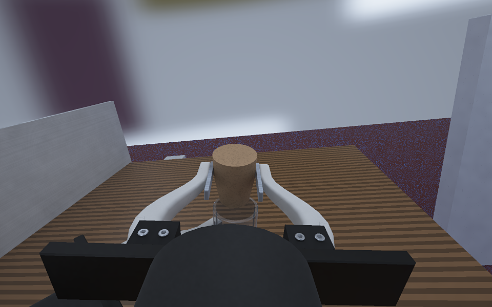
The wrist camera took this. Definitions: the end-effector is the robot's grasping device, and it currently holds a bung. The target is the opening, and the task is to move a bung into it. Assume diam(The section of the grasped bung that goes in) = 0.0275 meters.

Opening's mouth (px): [235, 206]
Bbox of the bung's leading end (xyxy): [219, 188, 249, 208]
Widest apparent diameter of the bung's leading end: 30 px
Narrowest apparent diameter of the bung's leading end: 20 px
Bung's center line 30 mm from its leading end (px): [234, 162]
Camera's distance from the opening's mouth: 17.4 cm
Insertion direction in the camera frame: [-0.04, 0.89, 0.45]
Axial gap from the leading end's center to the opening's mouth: 2.5 mm
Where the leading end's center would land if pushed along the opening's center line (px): [234, 200]
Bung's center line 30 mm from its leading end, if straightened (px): [235, 161]
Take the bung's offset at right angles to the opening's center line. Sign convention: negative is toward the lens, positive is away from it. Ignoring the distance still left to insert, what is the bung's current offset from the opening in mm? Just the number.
6.9
